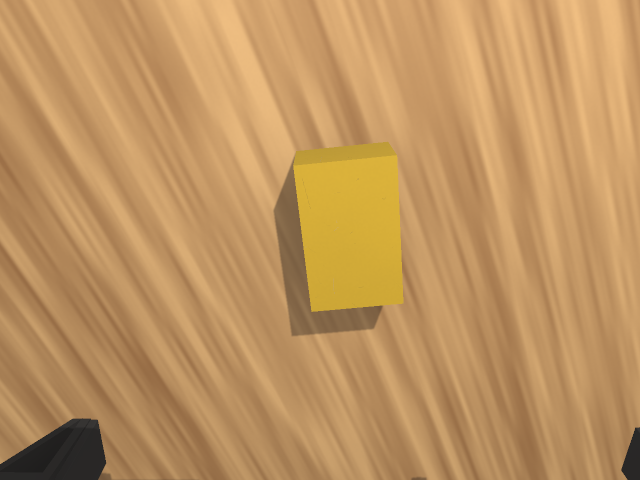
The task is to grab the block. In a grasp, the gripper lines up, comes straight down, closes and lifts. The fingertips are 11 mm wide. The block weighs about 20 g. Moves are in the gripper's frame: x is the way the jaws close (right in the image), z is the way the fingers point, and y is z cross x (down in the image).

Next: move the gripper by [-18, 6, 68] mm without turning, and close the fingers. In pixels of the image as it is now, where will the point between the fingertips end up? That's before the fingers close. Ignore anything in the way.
[290, 295]

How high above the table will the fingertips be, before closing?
6 mm

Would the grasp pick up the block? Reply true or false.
false

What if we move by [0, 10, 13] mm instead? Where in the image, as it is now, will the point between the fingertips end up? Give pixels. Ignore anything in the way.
[358, 435]

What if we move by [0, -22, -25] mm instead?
[393, 463]

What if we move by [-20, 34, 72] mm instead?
[284, 359]

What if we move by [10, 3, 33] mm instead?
[392, 353]

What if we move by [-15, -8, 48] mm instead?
[297, 285]
